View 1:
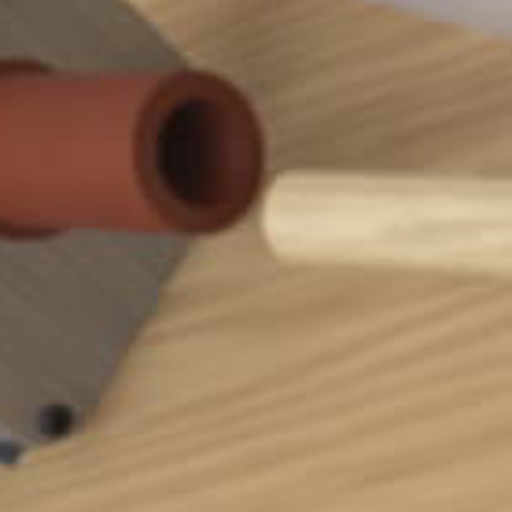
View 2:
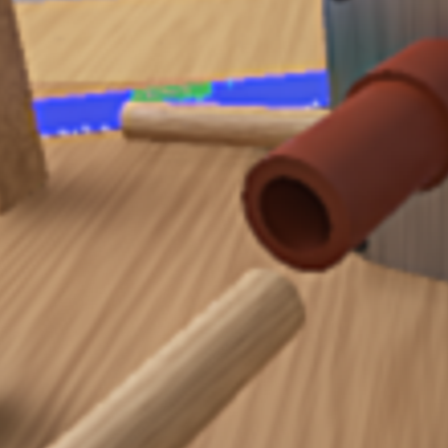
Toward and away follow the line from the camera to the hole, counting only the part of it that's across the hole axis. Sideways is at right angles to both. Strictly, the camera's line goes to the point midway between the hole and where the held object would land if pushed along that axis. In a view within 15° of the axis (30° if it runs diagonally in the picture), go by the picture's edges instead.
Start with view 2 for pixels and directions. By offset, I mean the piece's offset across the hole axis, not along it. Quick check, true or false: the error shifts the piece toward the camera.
False

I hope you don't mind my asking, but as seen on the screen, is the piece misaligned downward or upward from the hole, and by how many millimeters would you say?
Downward, 8.0 mm

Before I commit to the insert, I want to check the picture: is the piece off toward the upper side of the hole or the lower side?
It's off toward the lower side in the picture.

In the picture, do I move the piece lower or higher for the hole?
Move it higher in the picture.
